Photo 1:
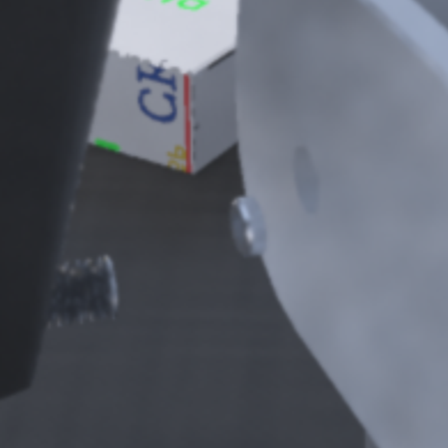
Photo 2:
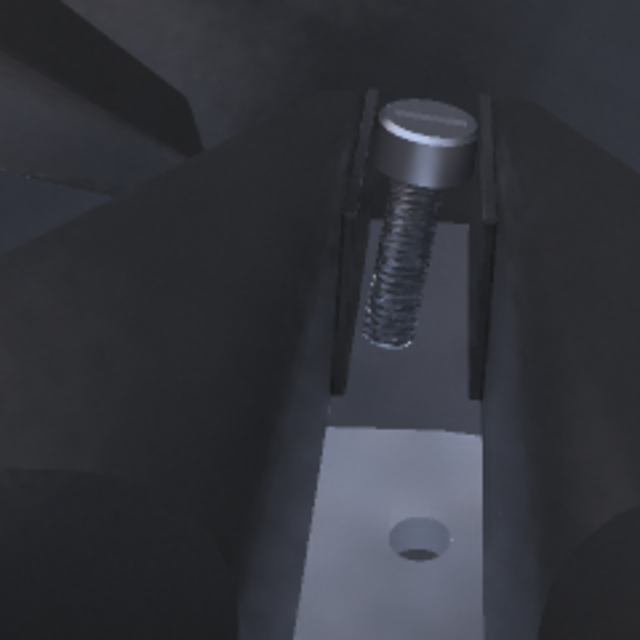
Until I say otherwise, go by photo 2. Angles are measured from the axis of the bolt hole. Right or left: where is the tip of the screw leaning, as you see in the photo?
left

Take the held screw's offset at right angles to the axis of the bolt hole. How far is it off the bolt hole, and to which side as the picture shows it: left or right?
4 mm to the left

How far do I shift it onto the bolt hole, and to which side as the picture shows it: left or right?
4 mm to the right

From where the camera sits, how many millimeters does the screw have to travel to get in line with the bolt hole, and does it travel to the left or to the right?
4 mm, to the right

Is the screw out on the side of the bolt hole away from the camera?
Yes
